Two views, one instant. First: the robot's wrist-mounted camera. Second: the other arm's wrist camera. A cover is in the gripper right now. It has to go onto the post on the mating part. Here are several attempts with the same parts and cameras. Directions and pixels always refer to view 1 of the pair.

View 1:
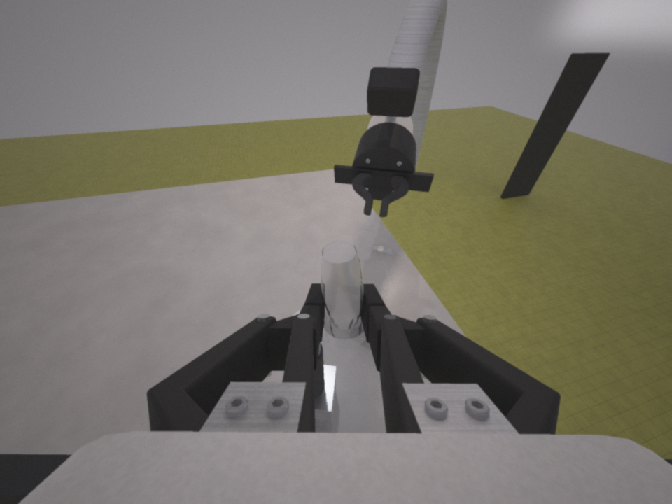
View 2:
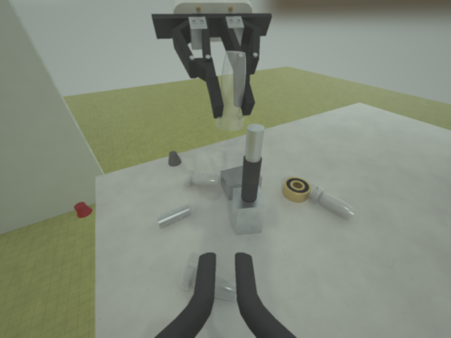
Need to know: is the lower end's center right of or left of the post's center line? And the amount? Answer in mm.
Right, 26.1 mm
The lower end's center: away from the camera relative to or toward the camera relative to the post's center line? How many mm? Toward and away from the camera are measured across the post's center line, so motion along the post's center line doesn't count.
Toward, 8.1 mm
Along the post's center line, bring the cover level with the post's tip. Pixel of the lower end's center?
(345, 330)
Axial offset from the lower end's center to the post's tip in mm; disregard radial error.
2.8 mm

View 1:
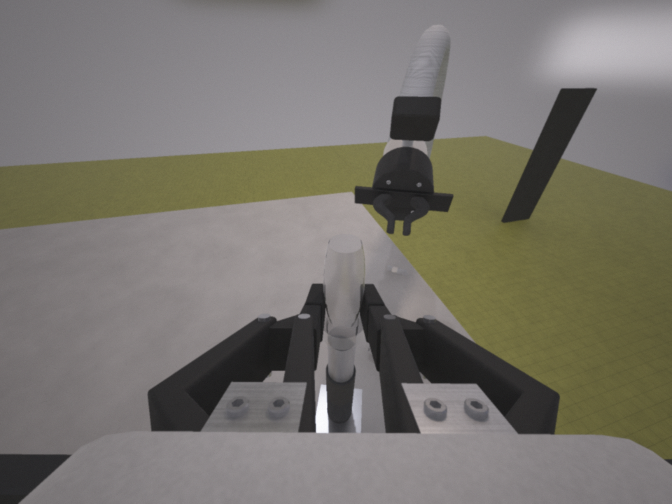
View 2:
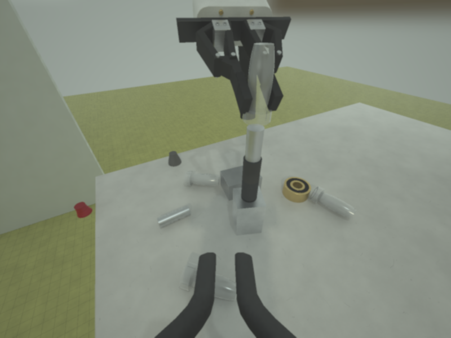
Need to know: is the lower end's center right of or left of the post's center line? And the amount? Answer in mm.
0.0 mm
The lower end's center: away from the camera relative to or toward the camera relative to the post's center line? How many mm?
0.0 mm
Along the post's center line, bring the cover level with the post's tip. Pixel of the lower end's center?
(341, 337)
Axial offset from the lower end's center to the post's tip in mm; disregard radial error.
8.2 mm

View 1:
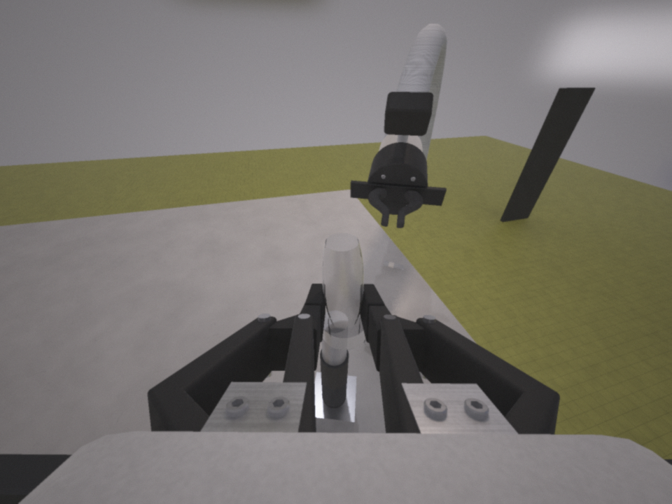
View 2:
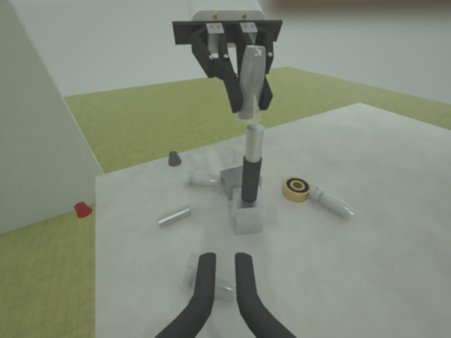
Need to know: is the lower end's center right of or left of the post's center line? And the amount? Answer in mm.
Right, 6.2 mm
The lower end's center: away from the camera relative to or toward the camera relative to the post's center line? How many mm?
Toward, 10.8 mm
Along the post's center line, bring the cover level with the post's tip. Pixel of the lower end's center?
(344, 335)
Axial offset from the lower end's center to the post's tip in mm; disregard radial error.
5.6 mm

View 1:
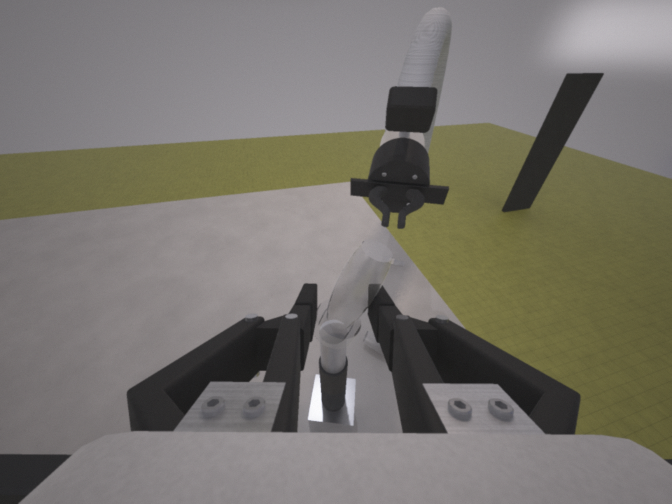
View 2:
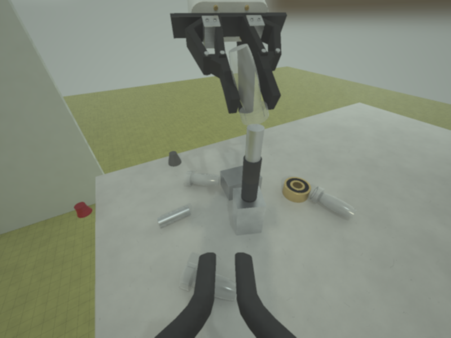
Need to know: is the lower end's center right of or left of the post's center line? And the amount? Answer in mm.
Left, 0.1 mm
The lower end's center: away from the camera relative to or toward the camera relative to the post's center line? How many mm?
Toward, 3.6 mm
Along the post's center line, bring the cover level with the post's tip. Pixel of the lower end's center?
(333, 336)
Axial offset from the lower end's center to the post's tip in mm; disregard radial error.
8.9 mm

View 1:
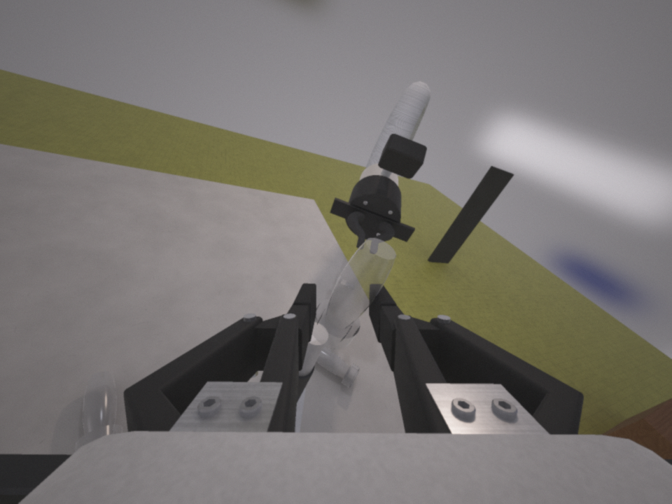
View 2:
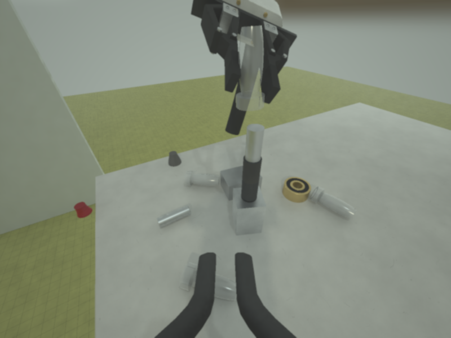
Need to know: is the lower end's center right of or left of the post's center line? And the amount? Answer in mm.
Right, 7.9 mm
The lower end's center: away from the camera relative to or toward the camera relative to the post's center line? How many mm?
Toward, 7.4 mm
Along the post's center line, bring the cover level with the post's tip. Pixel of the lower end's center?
(322, 347)
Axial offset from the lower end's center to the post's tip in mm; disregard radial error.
19.3 mm

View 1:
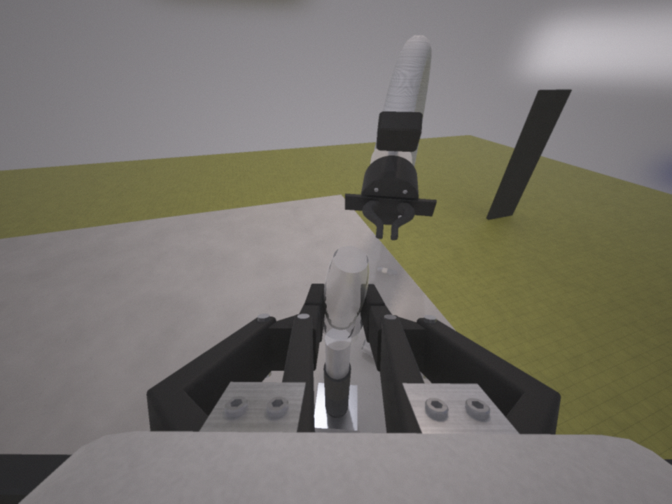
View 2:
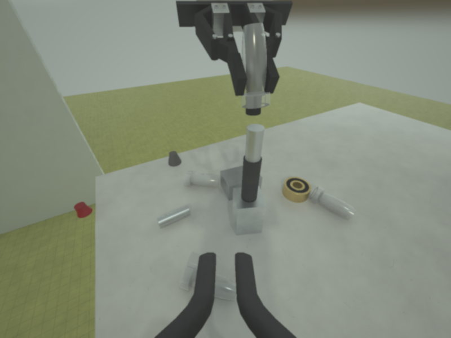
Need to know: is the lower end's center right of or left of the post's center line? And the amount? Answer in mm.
Right, 0.4 mm
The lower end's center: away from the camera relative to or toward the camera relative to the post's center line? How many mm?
Toward, 5.7 mm
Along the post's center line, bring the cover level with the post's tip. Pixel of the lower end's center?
(338, 345)
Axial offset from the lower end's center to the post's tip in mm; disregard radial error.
21.0 mm
